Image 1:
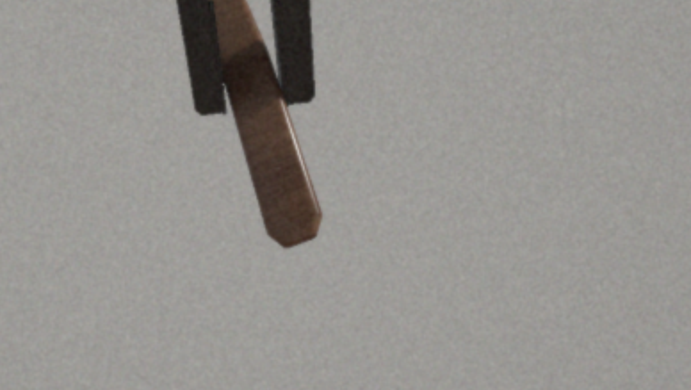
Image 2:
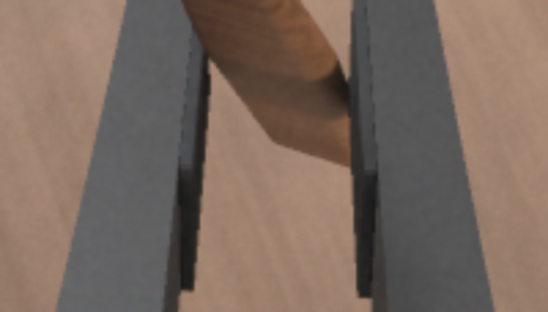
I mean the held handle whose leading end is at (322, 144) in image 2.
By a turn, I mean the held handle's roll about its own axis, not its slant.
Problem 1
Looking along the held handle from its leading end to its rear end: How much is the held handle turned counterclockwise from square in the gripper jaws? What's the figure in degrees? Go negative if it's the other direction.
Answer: 17
